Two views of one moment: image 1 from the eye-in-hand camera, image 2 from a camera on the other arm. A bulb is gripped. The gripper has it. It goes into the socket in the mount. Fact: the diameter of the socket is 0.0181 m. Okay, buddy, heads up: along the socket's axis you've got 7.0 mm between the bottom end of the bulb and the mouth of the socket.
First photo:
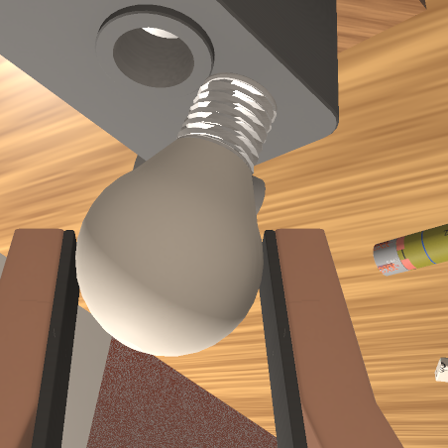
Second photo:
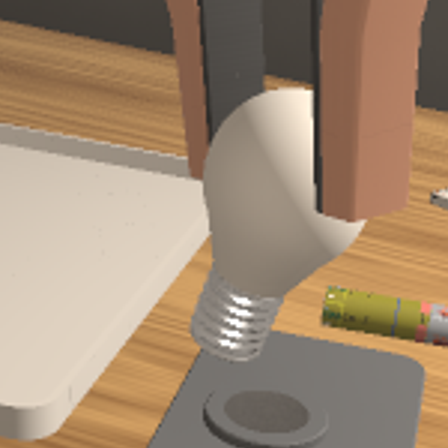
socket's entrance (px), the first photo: (153, 59)
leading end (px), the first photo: (239, 97)
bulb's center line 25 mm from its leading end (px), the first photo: (195, 198)
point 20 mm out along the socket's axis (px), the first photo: (134, 129)
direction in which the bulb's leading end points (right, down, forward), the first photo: [0.40, -0.77, 0.50]
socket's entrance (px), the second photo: (266, 411)
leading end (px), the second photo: (224, 339)
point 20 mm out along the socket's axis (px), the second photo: (279, 321)
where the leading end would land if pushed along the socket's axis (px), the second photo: (221, 368)
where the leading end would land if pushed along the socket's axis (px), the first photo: (242, 73)

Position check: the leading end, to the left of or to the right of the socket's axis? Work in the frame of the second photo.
left

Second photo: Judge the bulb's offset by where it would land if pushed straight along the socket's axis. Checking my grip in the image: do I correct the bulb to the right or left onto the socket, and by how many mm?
Right, 11 mm

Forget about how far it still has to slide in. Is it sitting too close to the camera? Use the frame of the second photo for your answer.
No

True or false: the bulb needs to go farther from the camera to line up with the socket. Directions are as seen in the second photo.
False

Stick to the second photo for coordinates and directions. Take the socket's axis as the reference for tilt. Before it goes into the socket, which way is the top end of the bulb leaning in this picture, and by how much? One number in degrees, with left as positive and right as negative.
-15°

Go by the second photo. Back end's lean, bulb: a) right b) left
a

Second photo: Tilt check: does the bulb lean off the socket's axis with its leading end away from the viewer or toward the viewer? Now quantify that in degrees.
7° away

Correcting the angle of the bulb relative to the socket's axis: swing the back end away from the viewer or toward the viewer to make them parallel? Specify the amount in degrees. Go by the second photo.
7° away
